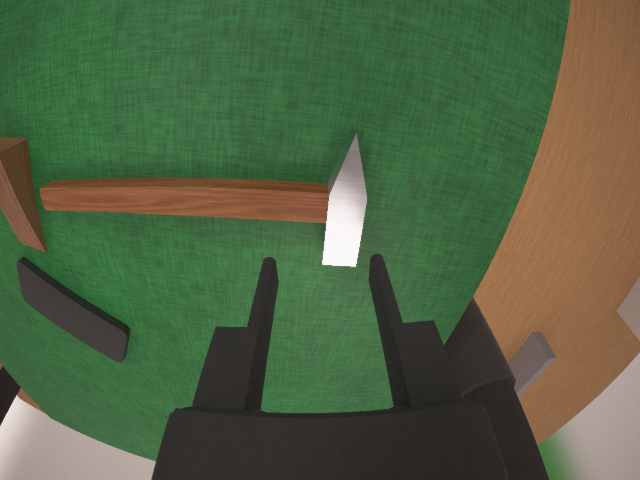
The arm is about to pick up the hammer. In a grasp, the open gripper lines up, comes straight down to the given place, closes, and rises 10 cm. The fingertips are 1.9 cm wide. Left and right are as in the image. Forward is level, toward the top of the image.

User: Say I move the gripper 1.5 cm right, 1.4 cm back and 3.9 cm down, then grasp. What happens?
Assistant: It's held firmly, and lifts cleanly.
